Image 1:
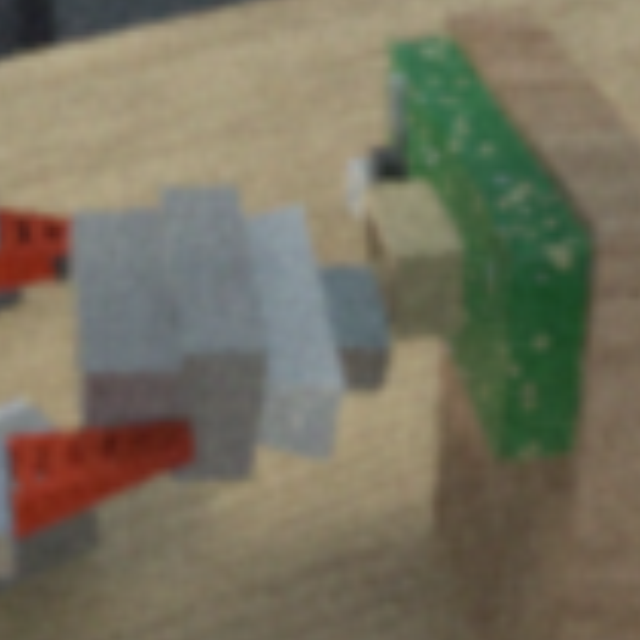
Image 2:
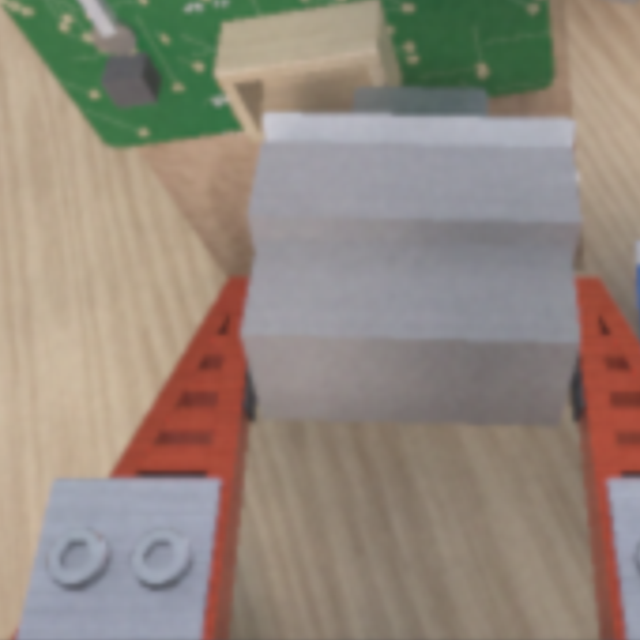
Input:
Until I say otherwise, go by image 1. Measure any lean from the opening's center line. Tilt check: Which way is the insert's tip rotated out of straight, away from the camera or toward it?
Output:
The tip is rotated 3° away from the camera.
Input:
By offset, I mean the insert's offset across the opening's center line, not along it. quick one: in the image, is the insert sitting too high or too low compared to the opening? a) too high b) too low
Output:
b
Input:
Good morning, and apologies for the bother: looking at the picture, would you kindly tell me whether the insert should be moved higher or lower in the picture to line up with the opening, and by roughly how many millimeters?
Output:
Higher, by 10 mm
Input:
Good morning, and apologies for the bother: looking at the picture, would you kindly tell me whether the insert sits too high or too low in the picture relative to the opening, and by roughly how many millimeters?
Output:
Too low, by 10 mm
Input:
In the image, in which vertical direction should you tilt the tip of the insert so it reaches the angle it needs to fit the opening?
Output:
Up
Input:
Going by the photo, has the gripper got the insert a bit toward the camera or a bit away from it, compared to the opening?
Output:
A bit toward the camera, 13 mm.
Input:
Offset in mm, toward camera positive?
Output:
13 mm
